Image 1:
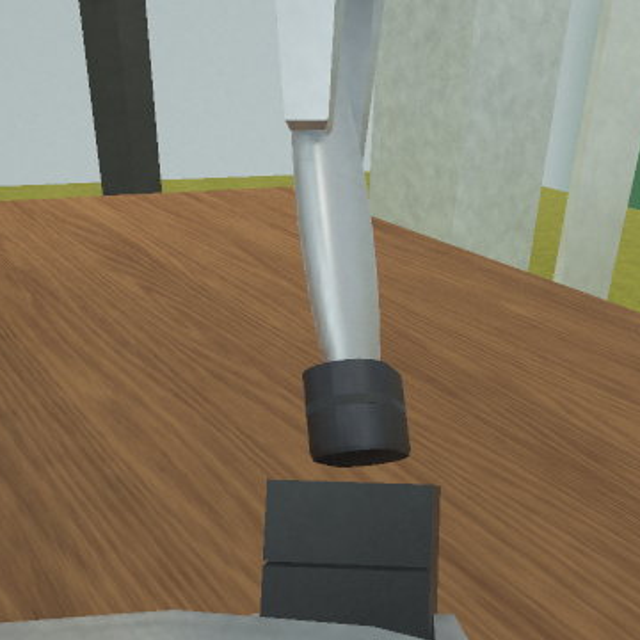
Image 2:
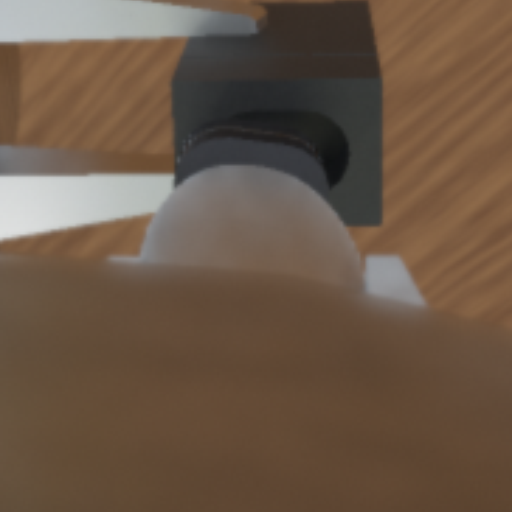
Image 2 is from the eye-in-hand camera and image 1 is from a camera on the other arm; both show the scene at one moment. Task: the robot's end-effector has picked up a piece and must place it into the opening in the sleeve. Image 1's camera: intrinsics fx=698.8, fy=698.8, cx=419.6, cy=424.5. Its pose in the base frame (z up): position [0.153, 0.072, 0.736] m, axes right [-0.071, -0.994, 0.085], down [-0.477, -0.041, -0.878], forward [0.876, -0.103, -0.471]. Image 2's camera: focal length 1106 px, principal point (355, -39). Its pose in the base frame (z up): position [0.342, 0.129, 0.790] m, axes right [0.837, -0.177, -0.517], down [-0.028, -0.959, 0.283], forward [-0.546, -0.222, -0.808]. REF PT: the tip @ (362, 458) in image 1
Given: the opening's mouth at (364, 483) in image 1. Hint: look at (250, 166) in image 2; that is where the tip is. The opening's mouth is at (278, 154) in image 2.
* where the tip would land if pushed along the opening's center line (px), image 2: (252, 156)
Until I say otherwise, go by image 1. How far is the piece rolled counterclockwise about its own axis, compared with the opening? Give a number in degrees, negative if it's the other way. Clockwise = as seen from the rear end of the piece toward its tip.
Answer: -10
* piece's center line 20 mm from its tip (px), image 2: (251, 206)
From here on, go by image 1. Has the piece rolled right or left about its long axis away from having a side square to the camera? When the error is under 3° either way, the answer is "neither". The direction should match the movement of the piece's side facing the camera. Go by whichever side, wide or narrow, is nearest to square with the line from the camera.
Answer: left
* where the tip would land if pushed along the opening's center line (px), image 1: (361, 483)
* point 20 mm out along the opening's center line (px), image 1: (369, 357)
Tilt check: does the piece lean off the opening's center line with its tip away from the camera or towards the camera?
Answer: towards
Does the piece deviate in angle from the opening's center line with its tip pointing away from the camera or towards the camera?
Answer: towards
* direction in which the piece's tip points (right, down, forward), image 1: [0.12, 0.98, -0.17]
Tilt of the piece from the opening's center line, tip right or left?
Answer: right
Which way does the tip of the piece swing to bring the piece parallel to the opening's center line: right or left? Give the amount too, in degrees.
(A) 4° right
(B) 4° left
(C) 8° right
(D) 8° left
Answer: D
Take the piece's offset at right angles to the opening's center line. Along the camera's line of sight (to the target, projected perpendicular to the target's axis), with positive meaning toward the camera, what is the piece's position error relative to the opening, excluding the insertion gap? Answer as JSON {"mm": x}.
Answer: {"mm": 3.7}
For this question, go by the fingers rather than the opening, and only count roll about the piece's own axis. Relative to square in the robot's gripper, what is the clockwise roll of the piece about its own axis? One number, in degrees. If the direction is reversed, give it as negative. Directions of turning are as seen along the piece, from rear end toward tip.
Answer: 9
